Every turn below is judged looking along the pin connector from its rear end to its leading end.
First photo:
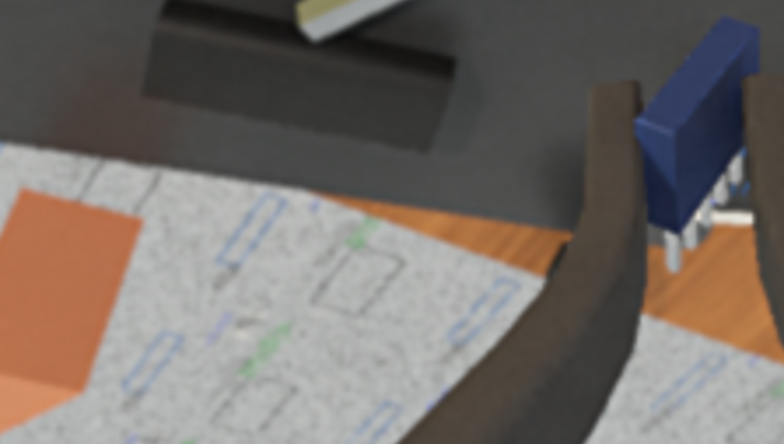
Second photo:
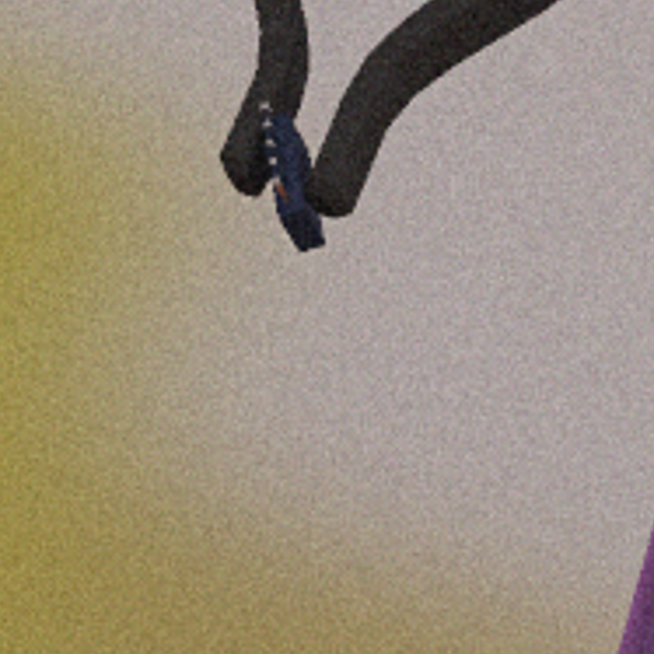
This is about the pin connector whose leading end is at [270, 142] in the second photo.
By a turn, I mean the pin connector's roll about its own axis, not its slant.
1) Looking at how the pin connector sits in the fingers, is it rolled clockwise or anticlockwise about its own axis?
clockwise
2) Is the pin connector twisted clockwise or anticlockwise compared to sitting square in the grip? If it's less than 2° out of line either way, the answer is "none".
clockwise
